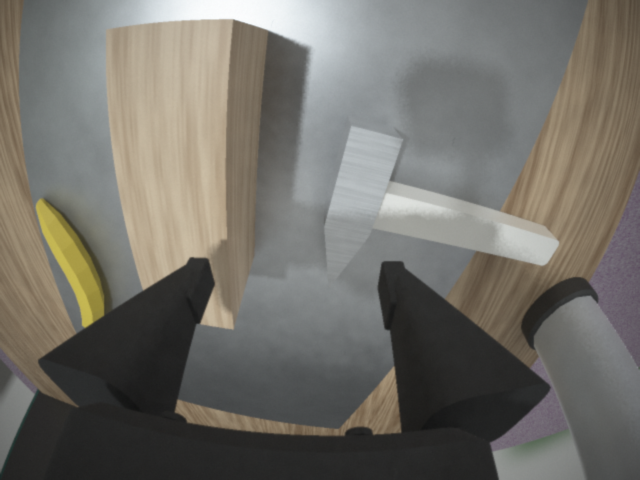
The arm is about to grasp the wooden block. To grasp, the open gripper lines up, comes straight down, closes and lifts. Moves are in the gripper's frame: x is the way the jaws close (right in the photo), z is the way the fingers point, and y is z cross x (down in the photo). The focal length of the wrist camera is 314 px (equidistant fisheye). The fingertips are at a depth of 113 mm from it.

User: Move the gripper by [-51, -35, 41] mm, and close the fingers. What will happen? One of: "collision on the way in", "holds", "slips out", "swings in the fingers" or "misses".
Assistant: holds

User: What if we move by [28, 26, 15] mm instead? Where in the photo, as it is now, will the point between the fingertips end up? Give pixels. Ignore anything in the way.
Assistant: [361, 295]

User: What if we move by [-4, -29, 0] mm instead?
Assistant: [278, 202]

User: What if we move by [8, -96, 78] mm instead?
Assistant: [321, 9]

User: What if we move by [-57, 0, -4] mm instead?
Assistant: [150, 275]

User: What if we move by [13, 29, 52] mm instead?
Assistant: [327, 252]

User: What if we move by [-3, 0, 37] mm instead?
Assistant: [294, 221]

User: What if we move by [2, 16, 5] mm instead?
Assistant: [301, 297]
